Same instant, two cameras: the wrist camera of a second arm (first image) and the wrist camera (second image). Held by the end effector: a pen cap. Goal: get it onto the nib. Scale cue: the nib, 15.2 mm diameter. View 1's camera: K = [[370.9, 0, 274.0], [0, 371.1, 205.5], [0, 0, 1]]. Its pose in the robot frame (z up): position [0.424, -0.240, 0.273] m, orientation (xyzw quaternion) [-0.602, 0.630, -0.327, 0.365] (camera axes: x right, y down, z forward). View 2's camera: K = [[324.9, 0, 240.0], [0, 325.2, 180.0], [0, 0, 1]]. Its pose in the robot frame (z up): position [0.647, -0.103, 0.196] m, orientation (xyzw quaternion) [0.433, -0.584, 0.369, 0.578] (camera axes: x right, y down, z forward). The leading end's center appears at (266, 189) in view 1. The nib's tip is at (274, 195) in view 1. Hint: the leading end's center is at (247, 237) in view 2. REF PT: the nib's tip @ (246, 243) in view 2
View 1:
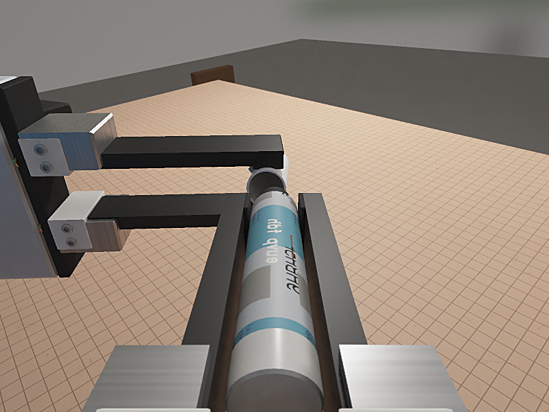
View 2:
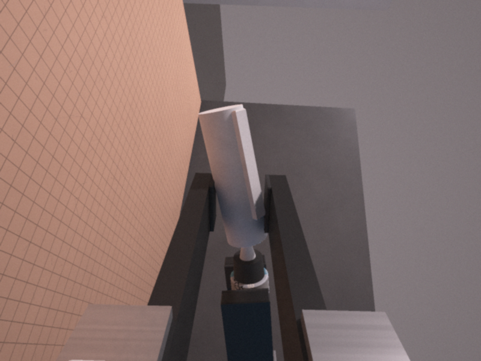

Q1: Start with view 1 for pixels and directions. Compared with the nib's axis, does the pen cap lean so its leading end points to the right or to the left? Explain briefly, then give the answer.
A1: Leading end at (266, 189)
30 mm back along its center line: (270, 174)
If it were straight, that would be at (267, 168)
The difference has a component of 3.6 px to the right
At about 1.89 px/mm, that's 3.6 / 1.89 = 1.9 mm
Its tail end leans asin(1.9 / 30) = 4° that way, so its leading end points to the left
So: left
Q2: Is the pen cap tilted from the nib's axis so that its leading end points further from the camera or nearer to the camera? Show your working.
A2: Leading end at (266, 189)
30 mm back along its center line: (270, 174)
If it were straight, that would be at (267, 168)
The difference has a component of 6.2 px further from the camera
At about 1.8 px/mm, that's 6.2 / 1.8 = 3.4 mm
Its tail end leans asin(3.4 / 30) = 7° that way, so its leading end points nearer to the camera
So: nearer
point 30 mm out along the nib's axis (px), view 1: (274, 172)
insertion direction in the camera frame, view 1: [0.00, 0.41, -0.91]
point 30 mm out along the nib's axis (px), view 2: (241, 184)
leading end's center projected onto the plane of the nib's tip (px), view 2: (248, 248)
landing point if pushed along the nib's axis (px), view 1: (265, 193)
